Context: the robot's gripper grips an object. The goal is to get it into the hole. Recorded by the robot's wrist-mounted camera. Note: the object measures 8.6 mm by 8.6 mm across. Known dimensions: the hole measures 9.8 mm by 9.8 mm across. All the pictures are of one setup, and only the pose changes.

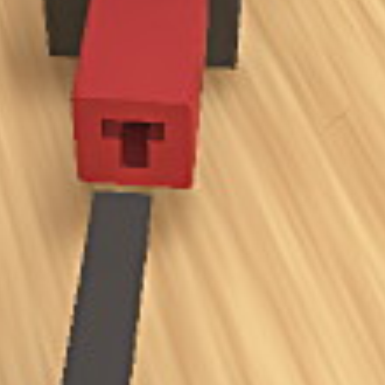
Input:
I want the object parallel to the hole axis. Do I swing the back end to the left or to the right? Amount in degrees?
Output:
0 deg
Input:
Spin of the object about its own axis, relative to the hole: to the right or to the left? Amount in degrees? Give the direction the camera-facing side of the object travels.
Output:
0 deg
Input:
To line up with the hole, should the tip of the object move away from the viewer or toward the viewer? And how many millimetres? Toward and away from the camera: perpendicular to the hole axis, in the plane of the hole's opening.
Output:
0 mm
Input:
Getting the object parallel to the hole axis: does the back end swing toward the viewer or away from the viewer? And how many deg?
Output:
0 deg
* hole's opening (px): [134, 144]

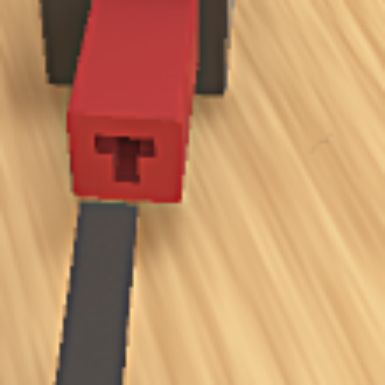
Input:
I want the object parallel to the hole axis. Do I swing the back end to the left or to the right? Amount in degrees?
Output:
2 deg left
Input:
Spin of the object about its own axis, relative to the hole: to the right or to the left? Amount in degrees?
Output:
2 deg right
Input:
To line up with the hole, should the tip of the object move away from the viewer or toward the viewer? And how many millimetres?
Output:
6 mm away
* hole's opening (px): [125, 160]

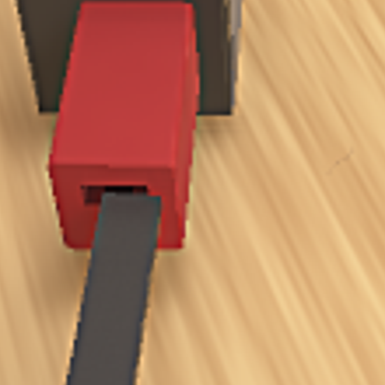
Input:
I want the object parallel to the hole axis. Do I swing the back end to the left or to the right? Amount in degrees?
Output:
1 deg right
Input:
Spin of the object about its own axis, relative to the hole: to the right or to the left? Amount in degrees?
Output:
2 deg right
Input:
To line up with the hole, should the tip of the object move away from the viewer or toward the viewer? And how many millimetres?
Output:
1 mm away
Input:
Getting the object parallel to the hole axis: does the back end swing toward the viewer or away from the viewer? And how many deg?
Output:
0 deg
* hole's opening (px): [117, 209]

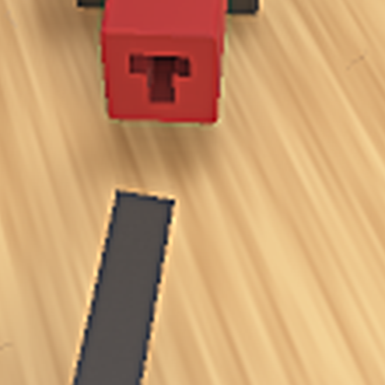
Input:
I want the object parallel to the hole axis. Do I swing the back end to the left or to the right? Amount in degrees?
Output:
3 deg right
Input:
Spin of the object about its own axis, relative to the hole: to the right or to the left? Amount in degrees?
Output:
8 deg right
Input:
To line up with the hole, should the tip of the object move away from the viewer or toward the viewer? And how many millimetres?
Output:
1 mm toward
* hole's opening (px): [160, 79]

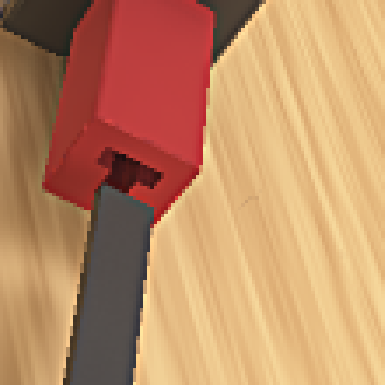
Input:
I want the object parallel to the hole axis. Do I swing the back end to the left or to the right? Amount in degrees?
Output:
0 deg
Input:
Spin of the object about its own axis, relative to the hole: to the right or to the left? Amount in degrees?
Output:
0 deg
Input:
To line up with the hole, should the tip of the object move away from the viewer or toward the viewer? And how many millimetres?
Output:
0 mm
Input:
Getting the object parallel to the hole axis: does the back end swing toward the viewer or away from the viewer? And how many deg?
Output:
0 deg
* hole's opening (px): [121, 179]

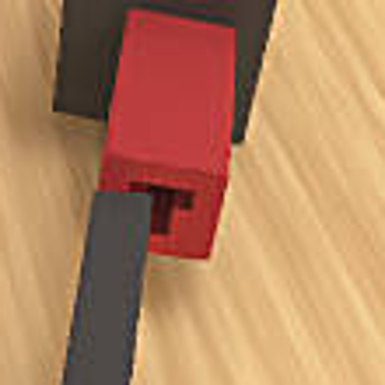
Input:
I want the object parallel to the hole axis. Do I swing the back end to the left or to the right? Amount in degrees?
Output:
0 deg
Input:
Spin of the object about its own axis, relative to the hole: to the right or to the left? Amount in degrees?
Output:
8 deg left
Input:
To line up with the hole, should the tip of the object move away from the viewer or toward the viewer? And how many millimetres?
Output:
0 mm
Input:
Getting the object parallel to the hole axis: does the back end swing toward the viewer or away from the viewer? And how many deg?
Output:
5 deg toward
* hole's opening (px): [158, 210]

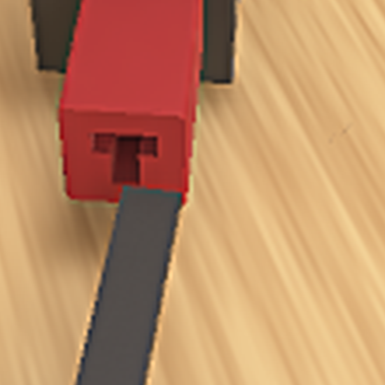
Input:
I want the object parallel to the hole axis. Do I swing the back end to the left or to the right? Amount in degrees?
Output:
4 deg right
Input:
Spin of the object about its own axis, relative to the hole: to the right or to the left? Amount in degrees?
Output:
0 deg
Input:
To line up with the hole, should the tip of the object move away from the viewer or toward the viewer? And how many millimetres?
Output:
3 mm toward
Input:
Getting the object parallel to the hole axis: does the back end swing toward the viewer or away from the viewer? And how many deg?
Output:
3 deg toward
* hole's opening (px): [124, 159]
